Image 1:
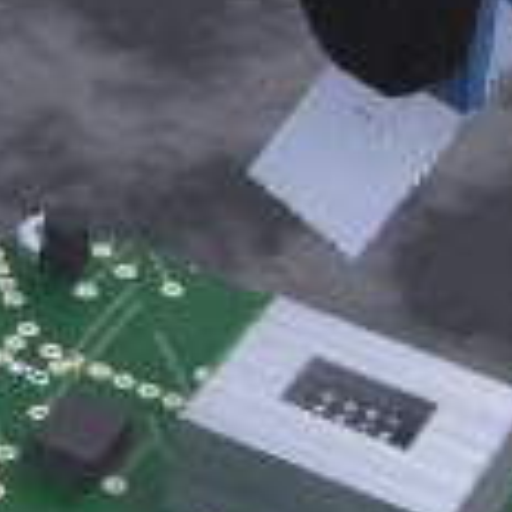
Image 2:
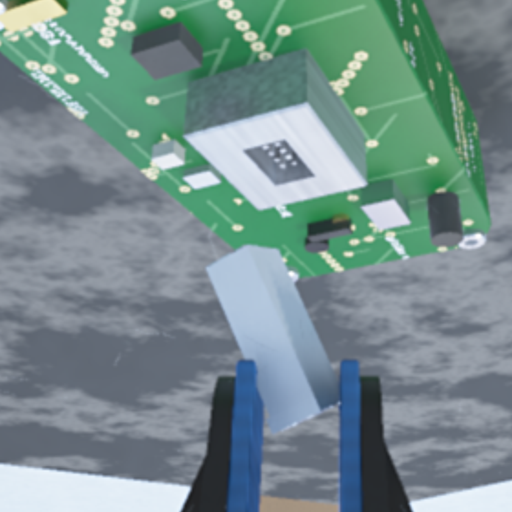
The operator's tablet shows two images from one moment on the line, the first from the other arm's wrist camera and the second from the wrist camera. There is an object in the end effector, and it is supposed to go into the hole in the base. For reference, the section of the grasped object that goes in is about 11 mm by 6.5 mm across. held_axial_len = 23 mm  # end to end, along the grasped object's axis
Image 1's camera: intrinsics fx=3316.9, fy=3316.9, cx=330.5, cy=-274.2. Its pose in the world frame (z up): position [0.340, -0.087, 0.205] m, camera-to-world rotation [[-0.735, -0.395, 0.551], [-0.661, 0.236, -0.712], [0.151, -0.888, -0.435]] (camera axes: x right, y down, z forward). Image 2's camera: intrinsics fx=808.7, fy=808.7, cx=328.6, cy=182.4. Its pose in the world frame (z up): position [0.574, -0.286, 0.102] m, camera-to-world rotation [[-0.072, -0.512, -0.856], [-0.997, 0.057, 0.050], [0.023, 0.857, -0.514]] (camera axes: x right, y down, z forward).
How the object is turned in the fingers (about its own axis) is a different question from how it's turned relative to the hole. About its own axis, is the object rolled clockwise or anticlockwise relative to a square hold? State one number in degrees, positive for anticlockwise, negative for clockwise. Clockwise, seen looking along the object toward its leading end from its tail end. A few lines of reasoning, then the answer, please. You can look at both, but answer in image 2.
Across its leading end, its midline runs from x=223, y=267 to x=262, y=245
Square in the fingers, that would run from x=221, y=266 to x=264, y=246
So it's rolled about 20° anticlockwise
Final answer: 20
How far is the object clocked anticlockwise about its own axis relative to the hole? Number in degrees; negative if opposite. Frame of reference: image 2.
1
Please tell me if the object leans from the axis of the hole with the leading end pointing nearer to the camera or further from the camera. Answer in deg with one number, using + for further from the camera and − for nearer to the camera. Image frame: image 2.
-12
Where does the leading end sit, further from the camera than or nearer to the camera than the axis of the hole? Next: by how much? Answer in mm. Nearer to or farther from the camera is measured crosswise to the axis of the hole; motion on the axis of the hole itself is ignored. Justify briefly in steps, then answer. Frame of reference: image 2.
Image 2: leading end at x=242, y=256, hole at x=280, y=163
Image 1: leading end at x=309, y=207, hole at x=359, y=402
Let g be the gap along the axis, d the offset away from image 2's camera, and s the offset to the right in image 2
s ≈ -5.1 mm
In image 2 it looks 12.9 mm out along the axis: 0.84 g + 0.53 d + 0.01 s = 12.9
In image 1 it looks 14.3 mm out along the axis: 0.8 g - 0.41 d + 0.44 s = 14.3
Solving: g = 18.3 mm, d = -4.6 mm
Final answer: 4.6 mm nearer
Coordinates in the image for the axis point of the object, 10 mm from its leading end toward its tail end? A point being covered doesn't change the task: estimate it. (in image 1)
x=380, y=115
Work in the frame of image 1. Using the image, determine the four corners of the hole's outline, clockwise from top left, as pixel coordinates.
x=313, y=354, x=439, y=404, x=406, y=450, x=278, y=399
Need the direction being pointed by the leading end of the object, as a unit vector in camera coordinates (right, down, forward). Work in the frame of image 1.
[-0.57, 0.78, 0.25]
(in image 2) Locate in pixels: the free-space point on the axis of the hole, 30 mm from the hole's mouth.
x=278, y=350
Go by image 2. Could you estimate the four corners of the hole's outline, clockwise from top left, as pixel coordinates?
x=241, y=150, x=285, y=138, x=316, y=176, x=275, y=186
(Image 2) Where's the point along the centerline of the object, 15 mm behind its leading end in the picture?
x=287, y=357
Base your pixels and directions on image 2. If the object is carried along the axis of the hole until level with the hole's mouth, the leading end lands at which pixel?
x=246, y=145
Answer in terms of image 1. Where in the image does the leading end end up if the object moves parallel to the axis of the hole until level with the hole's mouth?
x=276, y=388
